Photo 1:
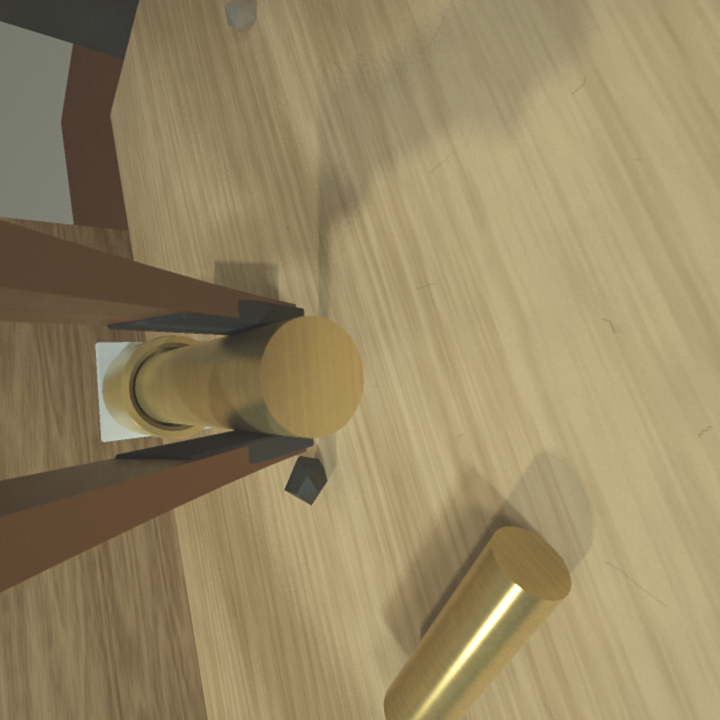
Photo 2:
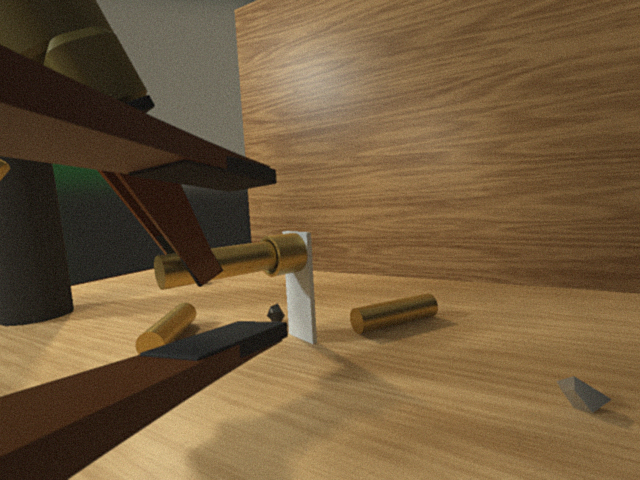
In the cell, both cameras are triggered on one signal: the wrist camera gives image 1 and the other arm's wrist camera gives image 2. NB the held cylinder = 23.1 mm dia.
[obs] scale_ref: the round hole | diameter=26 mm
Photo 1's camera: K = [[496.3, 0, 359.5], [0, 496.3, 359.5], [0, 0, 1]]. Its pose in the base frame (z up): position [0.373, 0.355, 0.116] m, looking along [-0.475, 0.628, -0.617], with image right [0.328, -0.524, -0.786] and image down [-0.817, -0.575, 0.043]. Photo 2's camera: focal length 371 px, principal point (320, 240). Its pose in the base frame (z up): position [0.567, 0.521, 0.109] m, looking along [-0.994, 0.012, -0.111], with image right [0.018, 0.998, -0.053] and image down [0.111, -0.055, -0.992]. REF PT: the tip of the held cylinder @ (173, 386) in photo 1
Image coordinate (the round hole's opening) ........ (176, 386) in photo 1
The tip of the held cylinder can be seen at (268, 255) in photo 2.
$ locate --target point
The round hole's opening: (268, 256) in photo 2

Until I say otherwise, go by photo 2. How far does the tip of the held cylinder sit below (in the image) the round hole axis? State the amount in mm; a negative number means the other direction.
-1.1
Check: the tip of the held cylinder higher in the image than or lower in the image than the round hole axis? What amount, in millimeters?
1.1 mm higher
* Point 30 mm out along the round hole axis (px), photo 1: (211, 383)
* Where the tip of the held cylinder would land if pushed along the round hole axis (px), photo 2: (268, 255)
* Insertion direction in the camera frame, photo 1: [-0.61, 0.07, 0.79]
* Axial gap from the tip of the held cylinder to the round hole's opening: 0.2 mm
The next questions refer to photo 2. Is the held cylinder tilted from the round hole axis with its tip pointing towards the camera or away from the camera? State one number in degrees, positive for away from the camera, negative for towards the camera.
0
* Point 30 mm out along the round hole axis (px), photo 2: (234, 262)
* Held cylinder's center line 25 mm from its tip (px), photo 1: (201, 384)
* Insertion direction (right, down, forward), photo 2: [0.76, -0.11, 0.63]
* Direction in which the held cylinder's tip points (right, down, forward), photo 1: [-0.61, 0.07, 0.79]
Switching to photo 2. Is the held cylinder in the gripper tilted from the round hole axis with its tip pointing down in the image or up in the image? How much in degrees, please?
0°
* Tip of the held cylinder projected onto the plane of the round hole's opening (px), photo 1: (173, 386)
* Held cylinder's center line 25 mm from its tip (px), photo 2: (240, 259)
